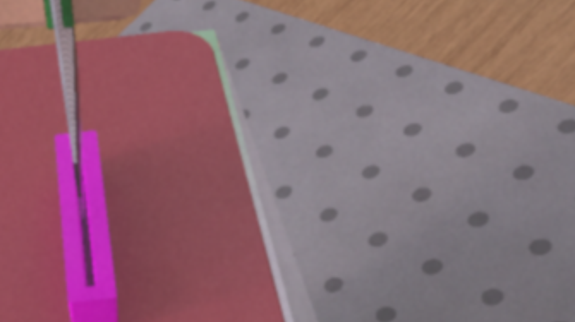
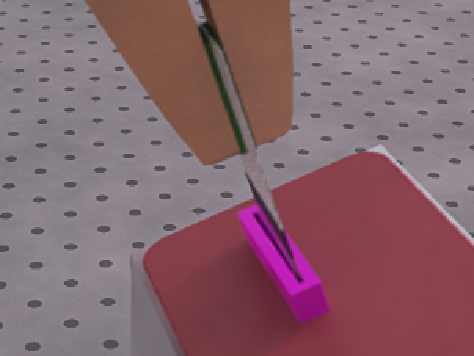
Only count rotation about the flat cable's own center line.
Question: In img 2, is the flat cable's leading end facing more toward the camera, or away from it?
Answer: away
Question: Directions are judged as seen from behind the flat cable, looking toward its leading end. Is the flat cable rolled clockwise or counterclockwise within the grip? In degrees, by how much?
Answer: 0°
